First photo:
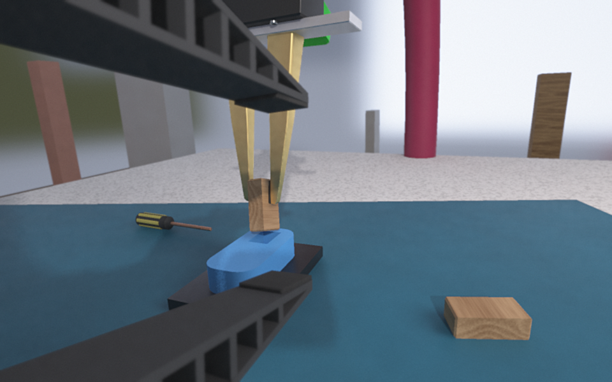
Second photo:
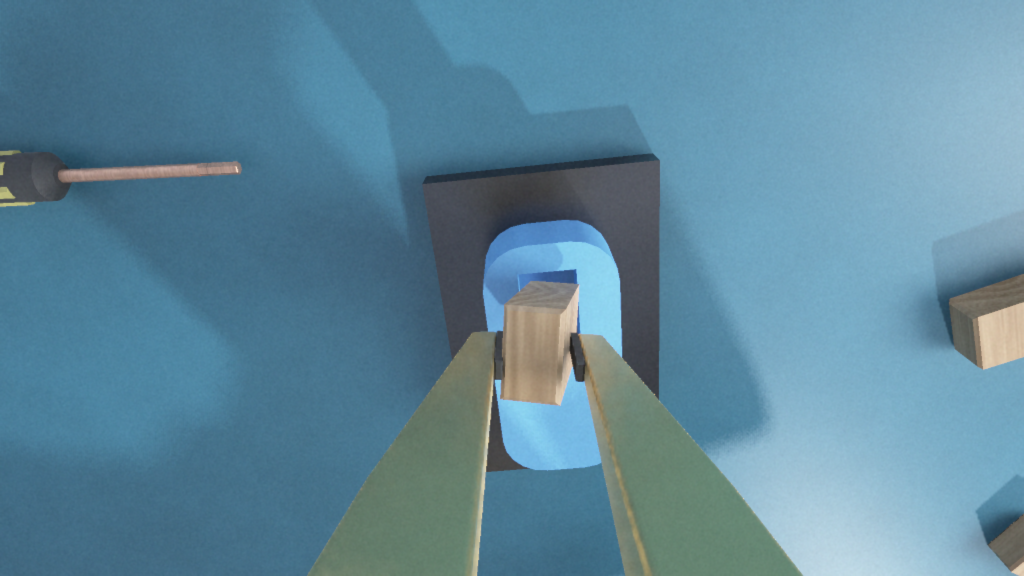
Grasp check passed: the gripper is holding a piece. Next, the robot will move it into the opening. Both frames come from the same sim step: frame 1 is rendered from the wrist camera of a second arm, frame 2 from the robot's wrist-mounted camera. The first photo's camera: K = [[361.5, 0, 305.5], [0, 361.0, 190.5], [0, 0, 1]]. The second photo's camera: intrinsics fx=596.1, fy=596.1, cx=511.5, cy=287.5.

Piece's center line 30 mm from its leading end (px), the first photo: (262, 187)
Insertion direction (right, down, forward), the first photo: [0.03, 0.97, 0.25]
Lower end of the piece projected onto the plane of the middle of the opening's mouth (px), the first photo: (265, 237)

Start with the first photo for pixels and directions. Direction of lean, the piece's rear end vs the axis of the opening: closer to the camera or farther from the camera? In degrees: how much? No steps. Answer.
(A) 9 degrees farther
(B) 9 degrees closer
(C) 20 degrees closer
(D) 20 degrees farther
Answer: D

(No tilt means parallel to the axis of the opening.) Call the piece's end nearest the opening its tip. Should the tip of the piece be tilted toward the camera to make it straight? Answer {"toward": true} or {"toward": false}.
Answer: {"toward": false}
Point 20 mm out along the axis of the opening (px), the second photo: (555, 352)
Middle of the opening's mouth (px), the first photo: (264, 236)
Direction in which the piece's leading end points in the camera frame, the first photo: [0.06, 0.99, -0.09]

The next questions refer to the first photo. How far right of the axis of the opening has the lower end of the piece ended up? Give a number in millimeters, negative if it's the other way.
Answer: +0.4
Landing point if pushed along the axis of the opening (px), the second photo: (552, 311)
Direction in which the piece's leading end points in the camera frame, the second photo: [0.18, -0.14, 0.97]
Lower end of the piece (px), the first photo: (265, 230)
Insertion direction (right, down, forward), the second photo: [0.00, -0.43, 0.90]
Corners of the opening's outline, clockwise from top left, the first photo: (247, 241), (262, 230), (281, 232), (267, 244)
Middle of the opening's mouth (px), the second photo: (550, 310)
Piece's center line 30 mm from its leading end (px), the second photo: (535, 349)

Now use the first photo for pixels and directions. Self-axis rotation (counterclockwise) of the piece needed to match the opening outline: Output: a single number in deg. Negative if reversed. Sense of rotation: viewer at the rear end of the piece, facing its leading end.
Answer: +7
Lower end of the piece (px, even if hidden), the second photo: (553, 319)
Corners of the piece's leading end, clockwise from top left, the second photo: (535, 284), (575, 287), (571, 354), (531, 350)
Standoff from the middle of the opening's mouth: 4.5 mm
